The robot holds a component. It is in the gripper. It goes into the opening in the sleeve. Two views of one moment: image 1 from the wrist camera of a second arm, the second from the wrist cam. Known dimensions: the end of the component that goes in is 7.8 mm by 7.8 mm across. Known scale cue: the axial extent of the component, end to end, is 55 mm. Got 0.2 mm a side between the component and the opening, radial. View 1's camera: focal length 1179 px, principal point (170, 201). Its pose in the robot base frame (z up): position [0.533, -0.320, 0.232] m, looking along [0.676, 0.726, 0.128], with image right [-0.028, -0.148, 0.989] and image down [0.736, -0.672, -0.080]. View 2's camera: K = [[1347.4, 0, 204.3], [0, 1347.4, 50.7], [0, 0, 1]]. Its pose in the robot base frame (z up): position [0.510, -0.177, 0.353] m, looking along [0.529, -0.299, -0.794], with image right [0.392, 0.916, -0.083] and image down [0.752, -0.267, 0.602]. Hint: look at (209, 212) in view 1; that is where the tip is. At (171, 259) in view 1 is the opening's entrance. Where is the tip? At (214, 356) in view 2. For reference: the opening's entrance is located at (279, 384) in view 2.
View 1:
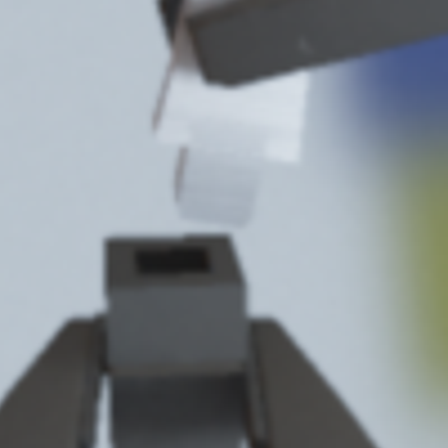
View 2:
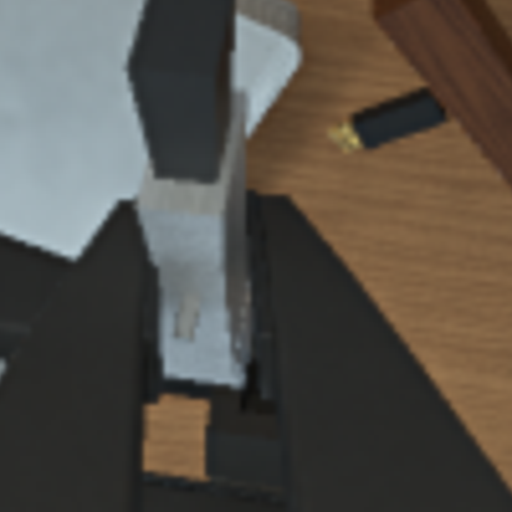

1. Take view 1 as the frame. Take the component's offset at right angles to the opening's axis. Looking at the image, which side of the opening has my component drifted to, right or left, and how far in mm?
Right, 4.1 mm
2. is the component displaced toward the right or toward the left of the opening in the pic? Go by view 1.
toward the right
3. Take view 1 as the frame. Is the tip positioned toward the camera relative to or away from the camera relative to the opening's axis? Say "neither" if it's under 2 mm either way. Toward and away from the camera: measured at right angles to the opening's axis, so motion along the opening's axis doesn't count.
Toward
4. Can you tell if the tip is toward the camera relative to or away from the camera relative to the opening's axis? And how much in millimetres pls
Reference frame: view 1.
Toward, 6.8 mm
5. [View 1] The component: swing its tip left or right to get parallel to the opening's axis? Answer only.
Right
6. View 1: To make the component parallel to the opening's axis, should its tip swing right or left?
Right
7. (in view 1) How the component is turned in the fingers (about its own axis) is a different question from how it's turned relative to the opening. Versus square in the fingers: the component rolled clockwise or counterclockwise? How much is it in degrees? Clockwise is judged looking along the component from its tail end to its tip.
Clockwise, 12°
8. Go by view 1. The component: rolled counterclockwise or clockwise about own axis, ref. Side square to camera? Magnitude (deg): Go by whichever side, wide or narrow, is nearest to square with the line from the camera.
Can't tell exactly from this view: somewhere between 6° clockwise and 23° counterclockwise. A closer look or another angle would help.
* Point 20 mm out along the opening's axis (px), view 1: (171, 87)
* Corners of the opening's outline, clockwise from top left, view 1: (133, 246), (204, 244), (212, 272), (137, 274)
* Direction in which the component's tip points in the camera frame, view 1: [-0.17, 0.93, 0.34]
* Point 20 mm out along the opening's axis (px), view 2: (283, 270)
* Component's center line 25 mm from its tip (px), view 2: (202, 232)
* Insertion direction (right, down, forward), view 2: [0.01, 0.78, 0.63]
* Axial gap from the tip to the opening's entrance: 8.2 mm
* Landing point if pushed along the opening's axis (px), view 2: (215, 401)
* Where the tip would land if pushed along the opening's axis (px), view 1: (208, 283)
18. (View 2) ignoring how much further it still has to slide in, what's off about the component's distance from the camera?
it's too close
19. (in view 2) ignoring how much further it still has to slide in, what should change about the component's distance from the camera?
make it farther
